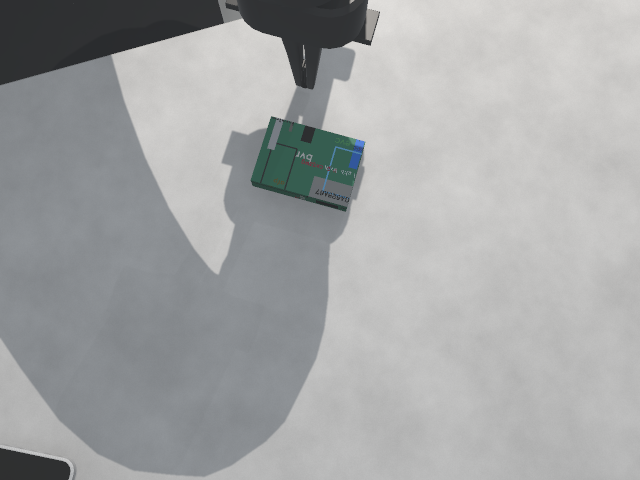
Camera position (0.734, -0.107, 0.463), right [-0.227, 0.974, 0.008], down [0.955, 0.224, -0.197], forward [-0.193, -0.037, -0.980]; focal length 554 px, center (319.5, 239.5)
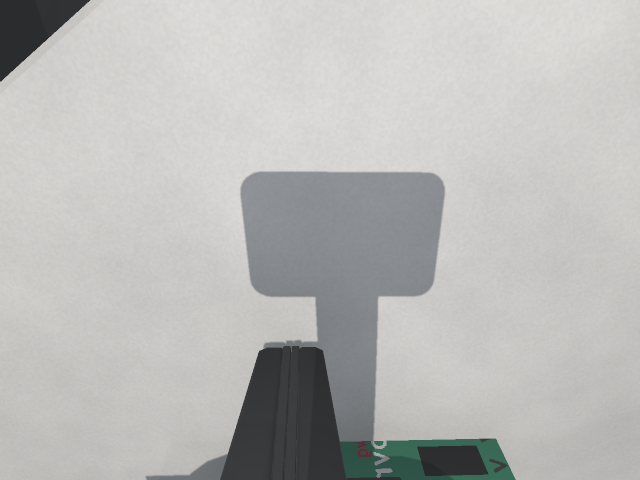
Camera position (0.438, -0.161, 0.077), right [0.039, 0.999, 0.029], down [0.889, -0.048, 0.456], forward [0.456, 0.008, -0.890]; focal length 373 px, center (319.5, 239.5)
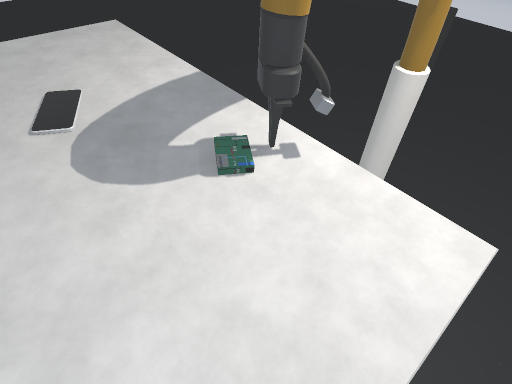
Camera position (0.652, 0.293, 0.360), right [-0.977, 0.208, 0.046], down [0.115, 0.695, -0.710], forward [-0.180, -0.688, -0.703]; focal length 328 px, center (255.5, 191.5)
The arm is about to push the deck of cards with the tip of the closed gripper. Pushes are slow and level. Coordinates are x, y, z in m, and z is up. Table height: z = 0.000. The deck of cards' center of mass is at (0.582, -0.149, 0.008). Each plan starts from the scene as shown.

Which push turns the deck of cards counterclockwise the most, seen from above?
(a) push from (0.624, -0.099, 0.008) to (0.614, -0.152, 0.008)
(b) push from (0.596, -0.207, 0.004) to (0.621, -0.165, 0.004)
(b)
